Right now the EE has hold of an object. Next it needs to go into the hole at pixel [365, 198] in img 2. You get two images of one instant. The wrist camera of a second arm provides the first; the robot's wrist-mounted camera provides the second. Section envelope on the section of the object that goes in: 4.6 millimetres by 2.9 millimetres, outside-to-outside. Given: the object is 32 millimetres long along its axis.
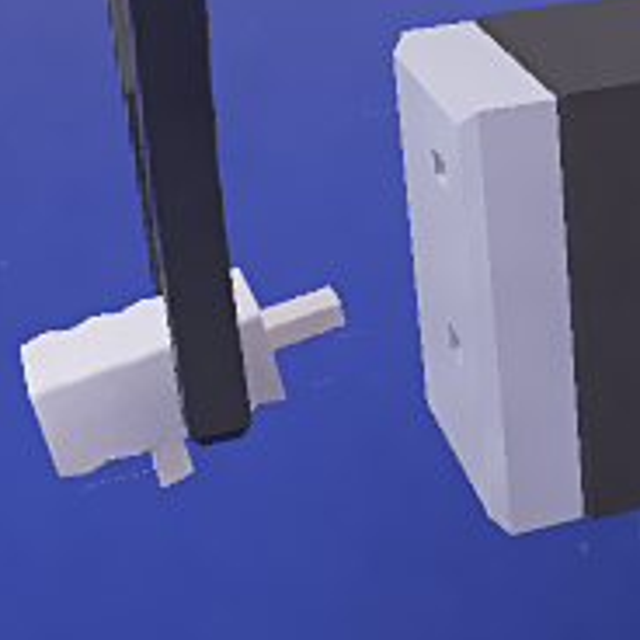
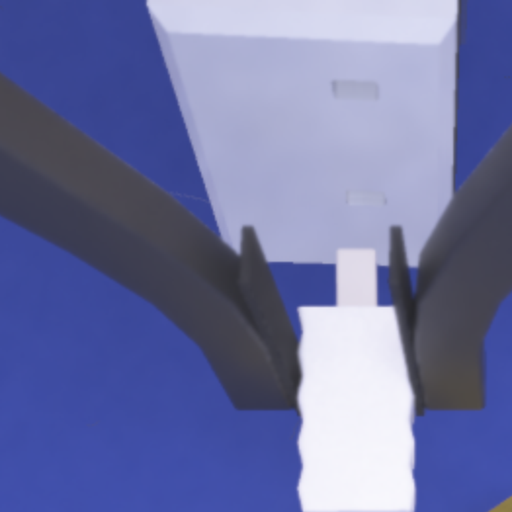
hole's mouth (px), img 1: (456, 345)
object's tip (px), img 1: (337, 305)
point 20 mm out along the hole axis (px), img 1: (275, 384)
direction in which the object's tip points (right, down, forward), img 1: [0.90, -0.30, 0.32]
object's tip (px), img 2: (356, 253)
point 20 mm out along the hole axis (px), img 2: (359, 341)
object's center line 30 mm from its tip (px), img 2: (359, 504)
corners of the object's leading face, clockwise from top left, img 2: (336, 248), (375, 248), (376, 258), (337, 258)
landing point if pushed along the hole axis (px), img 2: (360, 162)
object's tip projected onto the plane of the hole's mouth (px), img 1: (450, 282)

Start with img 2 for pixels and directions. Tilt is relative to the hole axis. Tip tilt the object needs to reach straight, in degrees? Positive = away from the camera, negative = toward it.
+8°

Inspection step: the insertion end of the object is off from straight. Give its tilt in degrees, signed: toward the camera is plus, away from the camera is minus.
8°

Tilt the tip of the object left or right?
Right

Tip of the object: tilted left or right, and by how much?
Left by 3°

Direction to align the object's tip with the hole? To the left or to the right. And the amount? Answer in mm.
right, 1 mm

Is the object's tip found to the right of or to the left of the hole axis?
left

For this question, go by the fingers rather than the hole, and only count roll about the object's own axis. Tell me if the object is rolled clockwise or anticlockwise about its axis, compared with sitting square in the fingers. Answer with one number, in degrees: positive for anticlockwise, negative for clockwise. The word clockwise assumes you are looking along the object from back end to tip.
-4

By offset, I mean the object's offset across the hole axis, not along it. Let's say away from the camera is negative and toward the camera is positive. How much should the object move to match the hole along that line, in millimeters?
-8 mm

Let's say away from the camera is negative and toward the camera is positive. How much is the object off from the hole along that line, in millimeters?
+8 mm
